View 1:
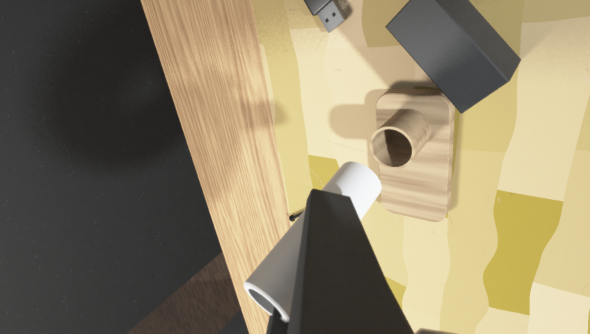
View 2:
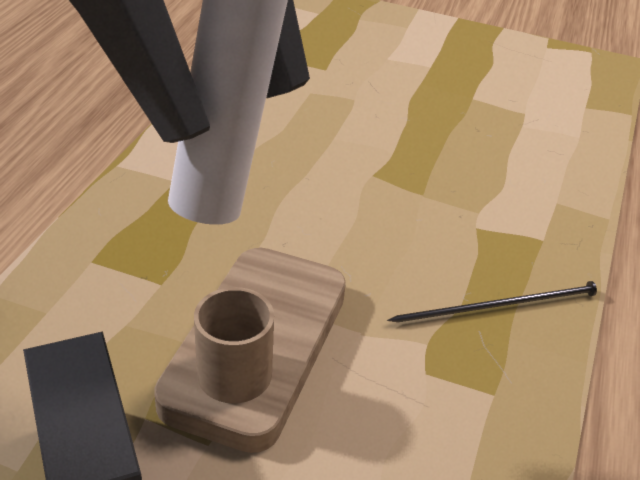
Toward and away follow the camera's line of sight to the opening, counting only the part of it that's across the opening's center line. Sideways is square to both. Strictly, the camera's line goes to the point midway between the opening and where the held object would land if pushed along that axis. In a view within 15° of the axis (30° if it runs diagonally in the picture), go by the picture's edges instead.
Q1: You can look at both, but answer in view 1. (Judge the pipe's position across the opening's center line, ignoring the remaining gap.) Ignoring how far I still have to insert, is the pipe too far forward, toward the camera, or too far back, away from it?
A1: It's too far forward.

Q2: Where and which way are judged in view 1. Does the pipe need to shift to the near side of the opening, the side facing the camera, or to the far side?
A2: far

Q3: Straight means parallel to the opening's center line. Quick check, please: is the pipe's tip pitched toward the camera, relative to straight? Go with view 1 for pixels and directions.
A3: Yes
